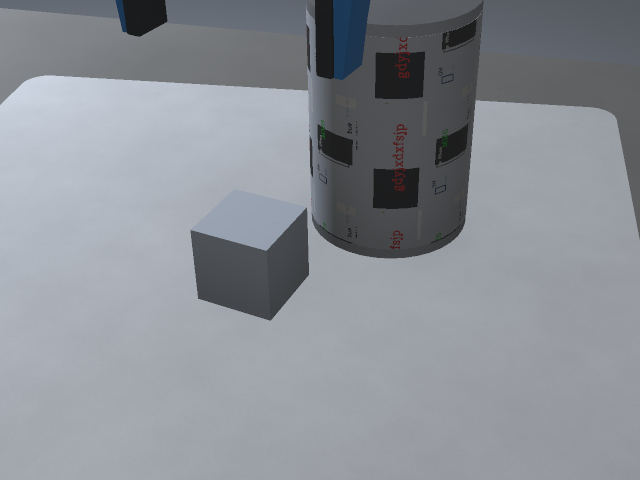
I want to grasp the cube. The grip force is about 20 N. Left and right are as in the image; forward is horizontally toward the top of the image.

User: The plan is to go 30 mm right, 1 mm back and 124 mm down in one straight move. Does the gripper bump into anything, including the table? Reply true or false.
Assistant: true
